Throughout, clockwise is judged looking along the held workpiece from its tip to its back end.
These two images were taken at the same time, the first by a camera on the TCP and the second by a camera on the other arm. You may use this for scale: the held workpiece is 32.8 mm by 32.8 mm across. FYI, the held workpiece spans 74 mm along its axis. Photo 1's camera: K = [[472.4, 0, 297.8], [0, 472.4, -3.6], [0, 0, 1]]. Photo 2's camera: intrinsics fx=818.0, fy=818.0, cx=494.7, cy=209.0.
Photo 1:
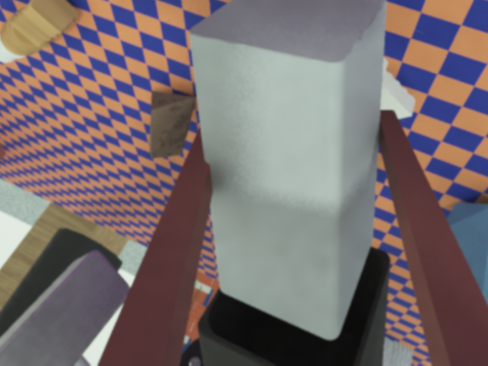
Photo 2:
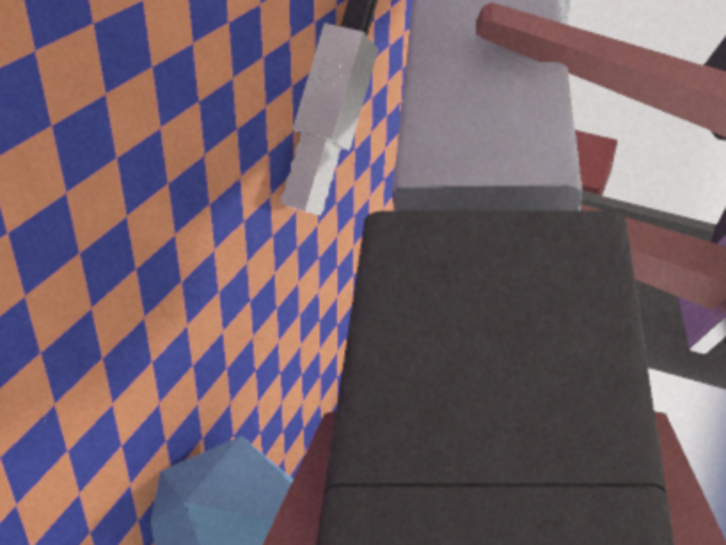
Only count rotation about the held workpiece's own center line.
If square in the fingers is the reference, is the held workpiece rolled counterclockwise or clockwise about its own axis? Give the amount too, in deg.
counterclockwise, 25°
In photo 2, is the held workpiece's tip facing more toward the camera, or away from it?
toward
